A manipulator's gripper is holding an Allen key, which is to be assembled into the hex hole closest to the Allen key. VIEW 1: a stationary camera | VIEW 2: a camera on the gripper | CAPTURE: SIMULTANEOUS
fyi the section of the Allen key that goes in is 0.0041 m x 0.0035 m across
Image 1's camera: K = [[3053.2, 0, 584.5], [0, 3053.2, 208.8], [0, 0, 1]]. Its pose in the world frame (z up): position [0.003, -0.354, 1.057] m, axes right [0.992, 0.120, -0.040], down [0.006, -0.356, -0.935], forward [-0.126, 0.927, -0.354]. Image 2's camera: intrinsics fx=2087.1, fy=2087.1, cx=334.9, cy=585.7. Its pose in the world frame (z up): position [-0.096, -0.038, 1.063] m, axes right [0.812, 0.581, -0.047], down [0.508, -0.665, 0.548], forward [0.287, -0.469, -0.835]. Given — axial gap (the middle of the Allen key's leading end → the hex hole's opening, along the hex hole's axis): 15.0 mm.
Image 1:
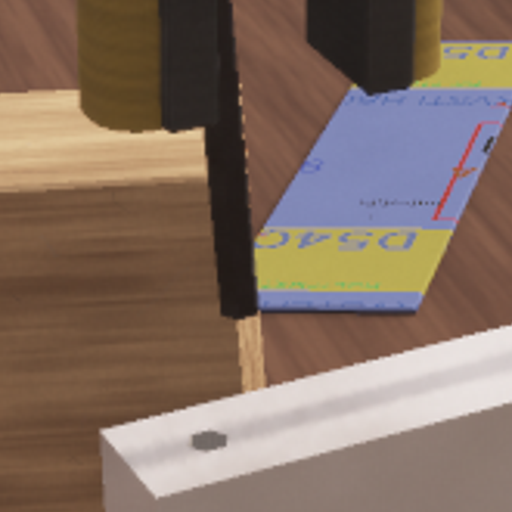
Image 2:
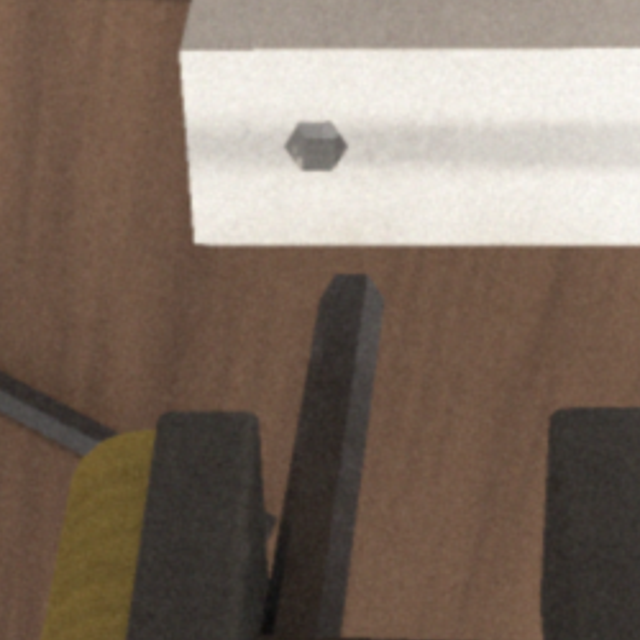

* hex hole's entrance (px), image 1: [207, 441]
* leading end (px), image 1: [240, 312]
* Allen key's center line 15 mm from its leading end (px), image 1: [227, 172]
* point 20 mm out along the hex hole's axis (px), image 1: [200, 262]
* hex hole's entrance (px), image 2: [316, 146]
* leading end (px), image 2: [352, 296]
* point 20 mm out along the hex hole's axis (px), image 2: [298, 306]
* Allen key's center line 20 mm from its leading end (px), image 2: [324, 479]
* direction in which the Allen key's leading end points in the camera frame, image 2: [0.08, -0.61, 0.79]
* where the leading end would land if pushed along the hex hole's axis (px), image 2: [360, 179]
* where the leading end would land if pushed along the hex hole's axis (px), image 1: [245, 444]
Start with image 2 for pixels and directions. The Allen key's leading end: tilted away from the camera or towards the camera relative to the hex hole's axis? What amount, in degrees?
2° away
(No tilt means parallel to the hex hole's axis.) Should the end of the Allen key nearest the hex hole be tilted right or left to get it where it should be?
left
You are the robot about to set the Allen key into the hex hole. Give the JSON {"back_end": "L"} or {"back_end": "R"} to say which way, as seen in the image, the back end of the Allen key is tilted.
{"back_end": "L"}
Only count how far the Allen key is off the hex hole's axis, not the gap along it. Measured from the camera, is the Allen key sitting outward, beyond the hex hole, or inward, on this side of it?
Outward
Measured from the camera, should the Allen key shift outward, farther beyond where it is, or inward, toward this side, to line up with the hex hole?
Inward
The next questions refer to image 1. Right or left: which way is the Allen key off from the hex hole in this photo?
It's off to the right.
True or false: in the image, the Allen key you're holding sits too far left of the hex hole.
False
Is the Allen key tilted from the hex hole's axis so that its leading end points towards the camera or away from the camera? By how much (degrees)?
1° towards
